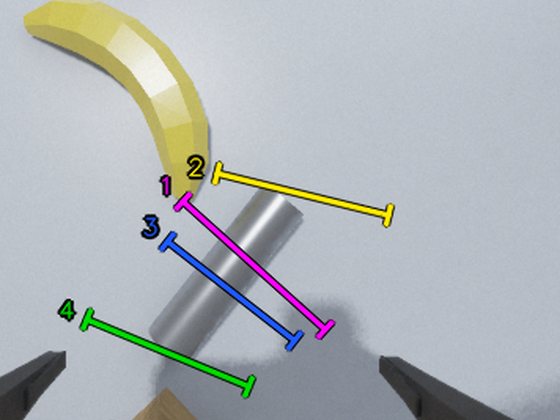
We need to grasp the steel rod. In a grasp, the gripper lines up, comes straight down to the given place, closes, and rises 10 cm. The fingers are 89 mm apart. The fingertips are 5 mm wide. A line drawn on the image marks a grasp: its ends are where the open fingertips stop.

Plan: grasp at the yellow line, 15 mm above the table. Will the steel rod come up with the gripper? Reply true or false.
false
